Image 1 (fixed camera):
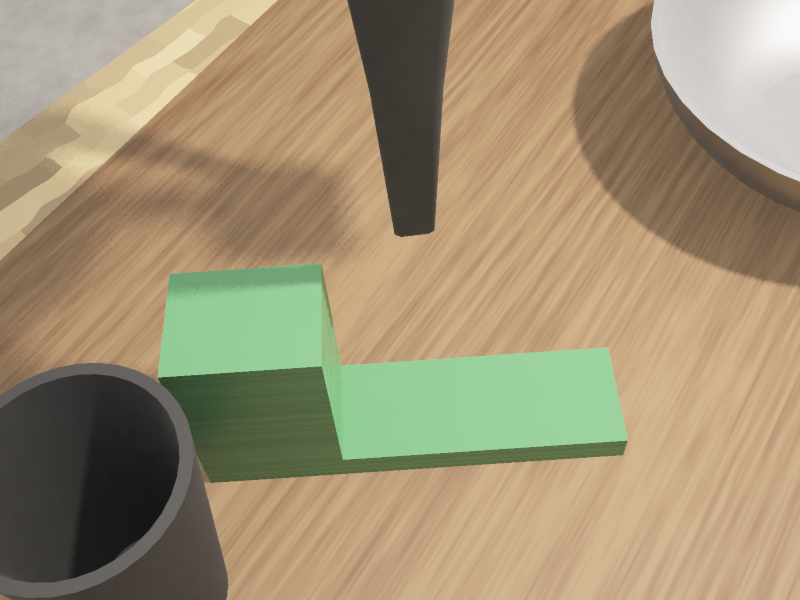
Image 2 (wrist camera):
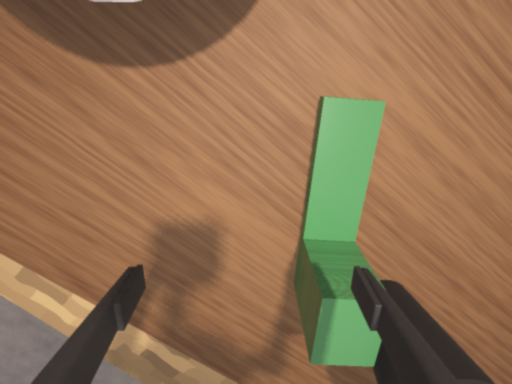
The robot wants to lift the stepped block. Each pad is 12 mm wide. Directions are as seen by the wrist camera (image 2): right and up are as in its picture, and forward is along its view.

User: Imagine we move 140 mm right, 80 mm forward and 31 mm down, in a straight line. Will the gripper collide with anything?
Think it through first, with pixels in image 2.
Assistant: Path of the gripper's tip: (249, 276) to (456, 289)
Height above the table: 92 mm to 31 mm
After 94 mm, a finger hits the stepped block at (320, 311).
Answer: Yes.
